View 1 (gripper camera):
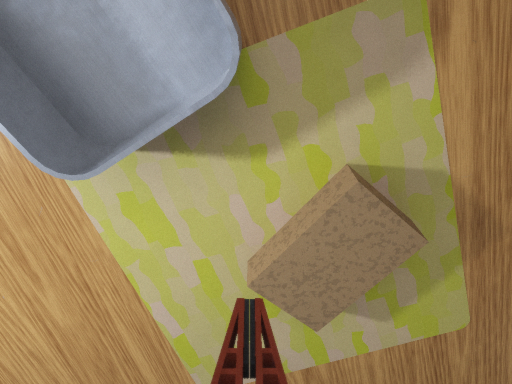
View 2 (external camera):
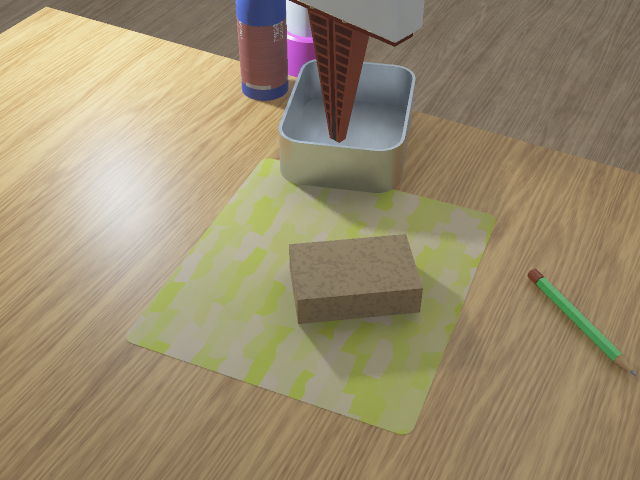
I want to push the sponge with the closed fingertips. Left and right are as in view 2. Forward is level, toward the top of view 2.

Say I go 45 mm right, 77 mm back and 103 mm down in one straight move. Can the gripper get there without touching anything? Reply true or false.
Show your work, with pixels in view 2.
Path of the gripper's tip: (337, 138) to (388, 285)
Height above the table: 115 mm to 12 mm
After 112 mm, a finger hits the sponge at (384, 258).
Answer: false
